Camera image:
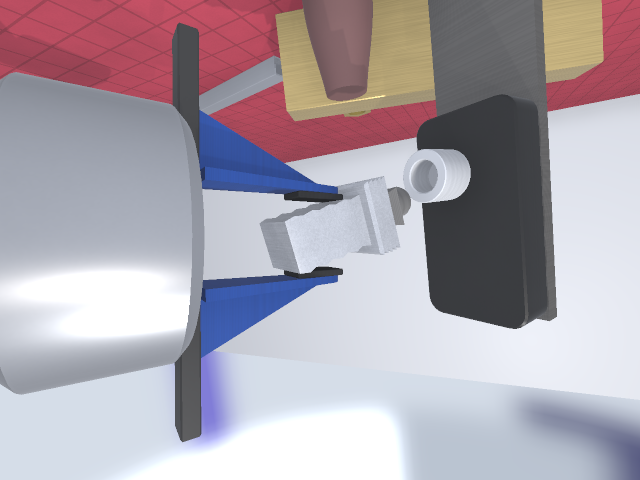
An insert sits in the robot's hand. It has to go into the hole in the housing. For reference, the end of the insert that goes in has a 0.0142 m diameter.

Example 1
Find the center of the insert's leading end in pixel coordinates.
[401, 200]
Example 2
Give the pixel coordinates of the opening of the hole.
[422, 176]
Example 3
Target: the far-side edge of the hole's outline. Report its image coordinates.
[410, 178]
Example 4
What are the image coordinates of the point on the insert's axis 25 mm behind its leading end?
[361, 215]
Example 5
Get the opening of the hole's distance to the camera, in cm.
15.8 cm
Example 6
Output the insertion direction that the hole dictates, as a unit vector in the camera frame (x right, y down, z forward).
[0.83, -0.14, 0.54]
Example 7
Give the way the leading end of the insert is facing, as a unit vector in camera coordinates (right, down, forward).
[0.81, -0.32, 0.49]
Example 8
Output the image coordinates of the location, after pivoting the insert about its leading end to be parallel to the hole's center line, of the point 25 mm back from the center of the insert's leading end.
[360, 204]
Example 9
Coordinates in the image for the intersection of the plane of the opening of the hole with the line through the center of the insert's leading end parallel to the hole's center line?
[409, 199]
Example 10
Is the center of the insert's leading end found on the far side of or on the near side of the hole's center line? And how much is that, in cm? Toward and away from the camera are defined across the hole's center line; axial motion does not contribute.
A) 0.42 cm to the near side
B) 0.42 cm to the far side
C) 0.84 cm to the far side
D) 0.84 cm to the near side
C
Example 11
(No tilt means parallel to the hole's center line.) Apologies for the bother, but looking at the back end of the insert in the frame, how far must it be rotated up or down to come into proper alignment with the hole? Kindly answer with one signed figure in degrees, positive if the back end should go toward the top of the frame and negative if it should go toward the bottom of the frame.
+11°
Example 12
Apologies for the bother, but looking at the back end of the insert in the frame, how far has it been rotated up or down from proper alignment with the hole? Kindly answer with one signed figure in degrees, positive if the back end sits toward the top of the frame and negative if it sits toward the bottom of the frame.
-11°
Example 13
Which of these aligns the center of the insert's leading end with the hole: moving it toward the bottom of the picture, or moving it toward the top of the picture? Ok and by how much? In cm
up, 1.02 cm
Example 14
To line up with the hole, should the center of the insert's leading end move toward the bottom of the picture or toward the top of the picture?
up
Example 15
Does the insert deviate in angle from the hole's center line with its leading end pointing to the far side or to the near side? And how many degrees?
near side, 1°
